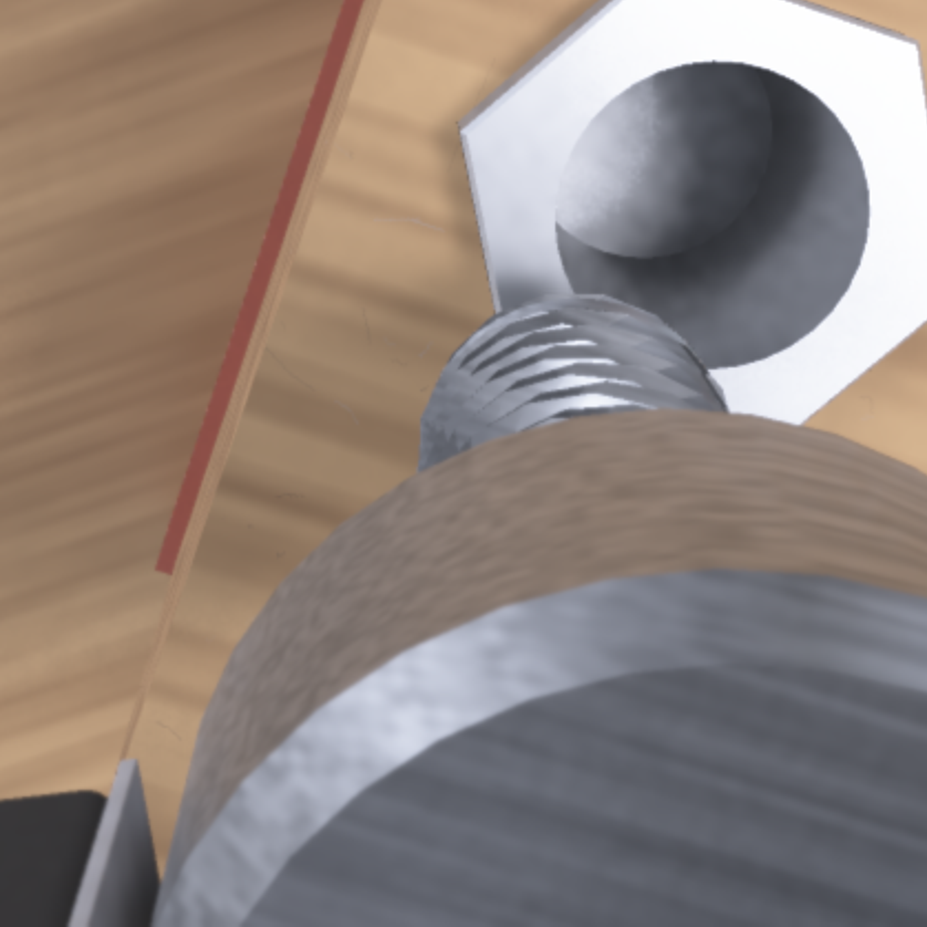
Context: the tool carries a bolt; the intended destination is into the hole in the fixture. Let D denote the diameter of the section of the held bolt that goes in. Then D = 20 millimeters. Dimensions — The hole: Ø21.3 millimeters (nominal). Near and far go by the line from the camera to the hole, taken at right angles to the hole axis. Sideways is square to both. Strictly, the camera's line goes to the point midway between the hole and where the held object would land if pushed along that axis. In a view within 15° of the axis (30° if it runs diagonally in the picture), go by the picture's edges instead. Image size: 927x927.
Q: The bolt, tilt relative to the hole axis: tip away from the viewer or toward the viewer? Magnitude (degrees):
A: 1° toward
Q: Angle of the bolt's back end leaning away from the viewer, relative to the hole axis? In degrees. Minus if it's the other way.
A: 1
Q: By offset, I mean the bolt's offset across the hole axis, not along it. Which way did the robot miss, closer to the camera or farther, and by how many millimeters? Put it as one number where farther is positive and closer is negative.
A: +6.6 mm
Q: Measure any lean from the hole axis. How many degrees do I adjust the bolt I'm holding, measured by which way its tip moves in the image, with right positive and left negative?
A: -2°
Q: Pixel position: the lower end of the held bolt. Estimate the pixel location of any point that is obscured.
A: x=573, y=435
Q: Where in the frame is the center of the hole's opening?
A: x=712, y=217
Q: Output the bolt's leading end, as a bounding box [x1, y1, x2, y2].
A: [432, 300, 714, 566]
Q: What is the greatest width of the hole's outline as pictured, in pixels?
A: 318
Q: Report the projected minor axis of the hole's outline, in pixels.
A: 304
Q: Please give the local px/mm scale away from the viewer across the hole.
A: 14.4
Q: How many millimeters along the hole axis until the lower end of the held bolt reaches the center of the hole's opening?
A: 7.7 mm
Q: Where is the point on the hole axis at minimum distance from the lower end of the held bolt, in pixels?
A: x=735, y=244
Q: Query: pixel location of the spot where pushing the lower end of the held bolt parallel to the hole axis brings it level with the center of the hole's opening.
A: x=561, y=396
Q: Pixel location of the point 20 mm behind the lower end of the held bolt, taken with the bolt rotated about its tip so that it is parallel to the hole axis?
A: x=611, y=567
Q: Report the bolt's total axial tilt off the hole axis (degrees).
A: 3
